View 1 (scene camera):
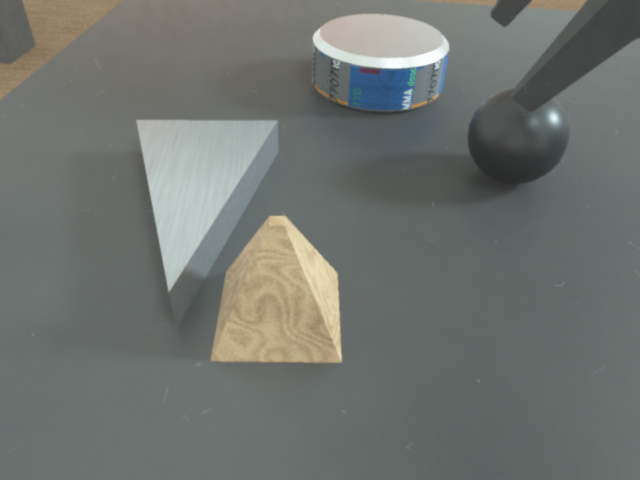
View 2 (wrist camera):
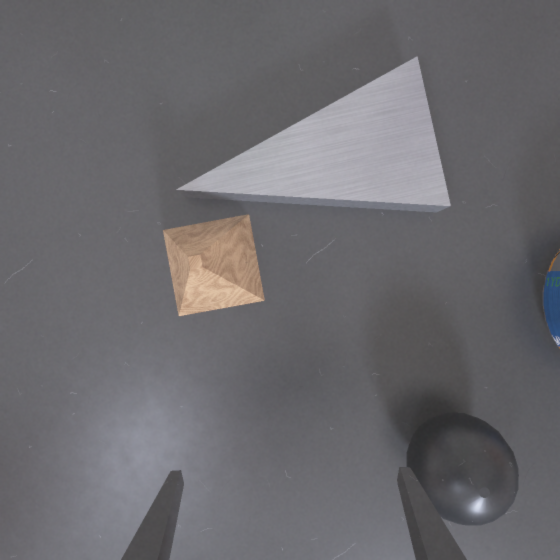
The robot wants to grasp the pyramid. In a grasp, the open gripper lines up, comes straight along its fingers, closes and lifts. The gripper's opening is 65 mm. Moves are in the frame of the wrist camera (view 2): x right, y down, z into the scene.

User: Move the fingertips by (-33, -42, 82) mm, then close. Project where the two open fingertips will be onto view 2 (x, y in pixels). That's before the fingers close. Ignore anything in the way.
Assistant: (154, 314) and (284, 311)

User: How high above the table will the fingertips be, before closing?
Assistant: 10 mm

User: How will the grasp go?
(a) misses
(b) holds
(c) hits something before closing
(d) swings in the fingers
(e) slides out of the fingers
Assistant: a

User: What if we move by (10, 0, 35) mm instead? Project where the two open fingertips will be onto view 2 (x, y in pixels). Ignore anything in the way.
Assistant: (228, 434) and (397, 431)

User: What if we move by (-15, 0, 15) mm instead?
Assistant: (148, 456) and (341, 453)

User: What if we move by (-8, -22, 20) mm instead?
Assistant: (172, 387) and (358, 383)

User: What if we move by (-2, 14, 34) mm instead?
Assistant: (198, 470) and (367, 467)
